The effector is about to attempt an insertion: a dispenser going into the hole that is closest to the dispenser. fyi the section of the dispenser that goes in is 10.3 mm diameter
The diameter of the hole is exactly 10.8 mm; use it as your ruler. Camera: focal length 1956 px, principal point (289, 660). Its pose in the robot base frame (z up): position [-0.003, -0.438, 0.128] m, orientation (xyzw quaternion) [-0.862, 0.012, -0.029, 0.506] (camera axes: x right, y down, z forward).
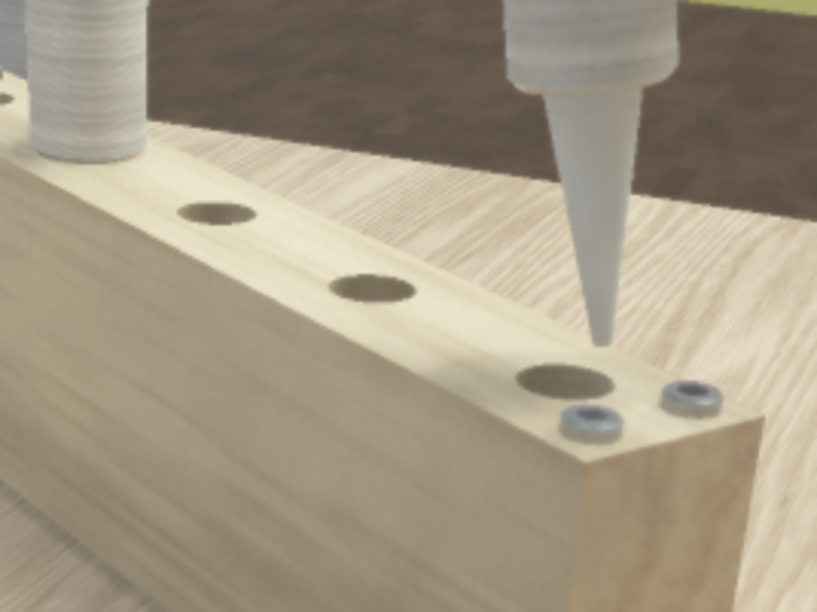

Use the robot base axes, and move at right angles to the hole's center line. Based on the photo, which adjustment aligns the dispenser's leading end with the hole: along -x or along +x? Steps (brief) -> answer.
Move right ≈ -3.5 mm, along [0.98, -0.22, 0.00]
Move farther from the camera ≈ -1.9 mm, along [0.22, 0.98, 0.00]
x: -3.5 × 0.98 + -1.9 × 0.22 = -3.8 mm
So: -x
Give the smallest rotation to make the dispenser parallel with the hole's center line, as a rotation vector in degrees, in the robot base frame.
[4, 8, 0]
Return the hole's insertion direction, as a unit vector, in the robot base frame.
[0.00, 0.00, -1.00]
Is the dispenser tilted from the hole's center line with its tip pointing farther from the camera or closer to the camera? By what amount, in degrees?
2° closer
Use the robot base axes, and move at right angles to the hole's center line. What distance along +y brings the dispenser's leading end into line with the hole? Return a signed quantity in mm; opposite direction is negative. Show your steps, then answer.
Move right ≈ -3.5 mm, along [0.98, -0.22, 0.00]
Move farther from the camera ≈ -1.9 mm, along [0.22, 0.98, 0.00]
y: -3.5 × -0.22 + -1.9 × 0.98 = -1.1 mm
So: -1.1
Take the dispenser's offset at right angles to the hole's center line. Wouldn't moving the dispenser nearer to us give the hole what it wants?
Yes
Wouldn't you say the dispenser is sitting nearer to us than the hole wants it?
No
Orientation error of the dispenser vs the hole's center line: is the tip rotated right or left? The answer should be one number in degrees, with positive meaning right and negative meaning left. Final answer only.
9
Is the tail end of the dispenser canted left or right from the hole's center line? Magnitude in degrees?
9° left
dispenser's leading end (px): (602, 344)
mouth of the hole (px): (565, 381)
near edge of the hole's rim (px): (562, 399)
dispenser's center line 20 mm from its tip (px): (595, 157)
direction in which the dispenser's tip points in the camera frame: [0.10, 0.90, 0.43]
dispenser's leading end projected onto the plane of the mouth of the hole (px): (598, 378)
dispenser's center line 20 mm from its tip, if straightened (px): (625, 159)
